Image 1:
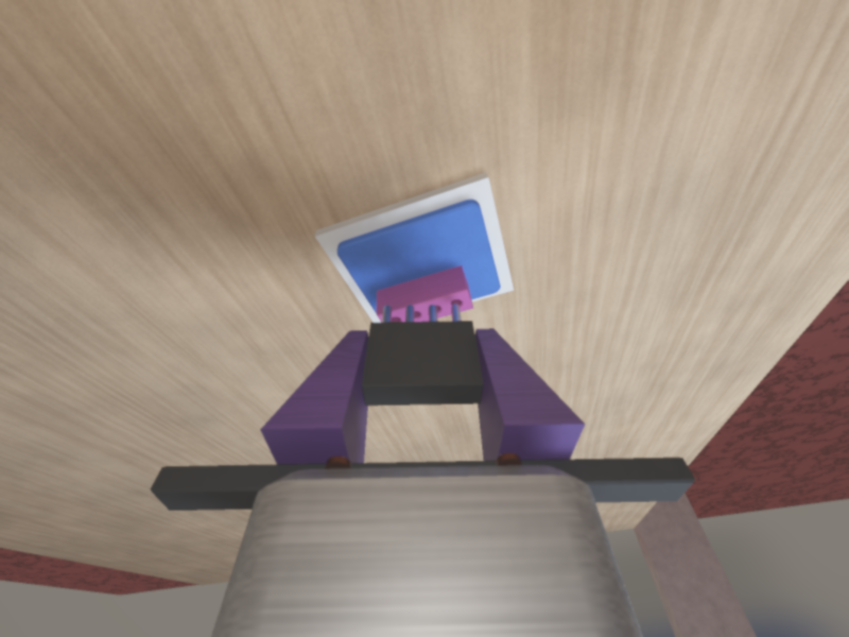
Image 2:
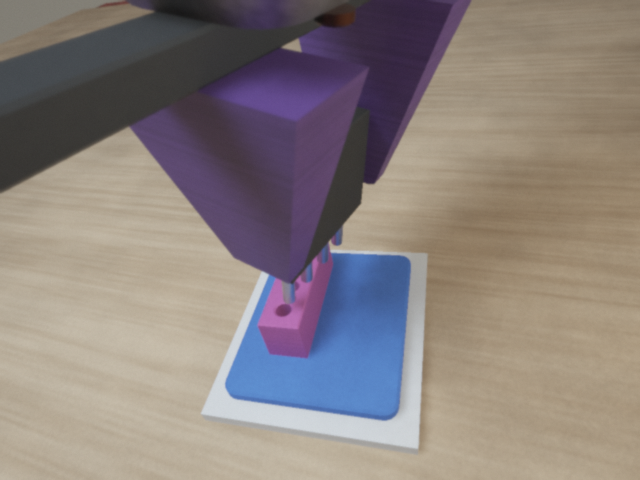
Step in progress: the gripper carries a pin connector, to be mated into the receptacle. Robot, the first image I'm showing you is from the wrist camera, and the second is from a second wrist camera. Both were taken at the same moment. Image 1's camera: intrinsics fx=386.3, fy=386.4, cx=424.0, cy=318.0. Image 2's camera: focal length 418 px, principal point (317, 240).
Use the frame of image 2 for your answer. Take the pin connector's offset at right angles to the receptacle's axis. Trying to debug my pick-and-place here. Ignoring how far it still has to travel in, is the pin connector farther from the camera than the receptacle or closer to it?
Closer
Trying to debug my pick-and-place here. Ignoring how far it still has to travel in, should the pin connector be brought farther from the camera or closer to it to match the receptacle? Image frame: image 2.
Farther
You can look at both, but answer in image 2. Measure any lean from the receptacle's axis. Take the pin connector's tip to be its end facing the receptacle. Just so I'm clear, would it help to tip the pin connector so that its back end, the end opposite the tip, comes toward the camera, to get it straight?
No
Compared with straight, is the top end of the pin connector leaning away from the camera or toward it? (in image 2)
Toward
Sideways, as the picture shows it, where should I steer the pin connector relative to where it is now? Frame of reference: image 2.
Further left
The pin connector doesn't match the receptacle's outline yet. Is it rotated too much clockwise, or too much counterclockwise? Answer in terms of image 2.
It's rotated too much clockwise.
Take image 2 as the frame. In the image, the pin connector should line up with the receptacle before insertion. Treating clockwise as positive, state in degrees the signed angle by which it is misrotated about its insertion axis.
+18°
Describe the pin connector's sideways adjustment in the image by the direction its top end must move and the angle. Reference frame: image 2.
Left, 9°
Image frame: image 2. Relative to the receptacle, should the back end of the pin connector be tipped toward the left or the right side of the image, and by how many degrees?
Toward the left side, 9 degrees
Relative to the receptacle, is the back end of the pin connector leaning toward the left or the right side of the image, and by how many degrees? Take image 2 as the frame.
Toward the right side, 9 degrees
